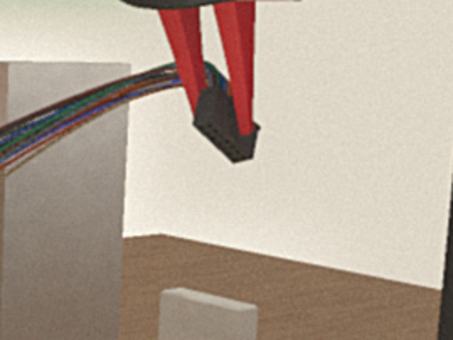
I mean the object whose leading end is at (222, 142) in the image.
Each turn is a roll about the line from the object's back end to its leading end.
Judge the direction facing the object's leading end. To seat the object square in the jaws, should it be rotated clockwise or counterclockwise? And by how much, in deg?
14.4° clockwise
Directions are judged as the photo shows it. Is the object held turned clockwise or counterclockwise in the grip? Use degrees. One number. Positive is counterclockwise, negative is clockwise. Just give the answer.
14.4
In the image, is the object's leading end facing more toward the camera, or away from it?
toward
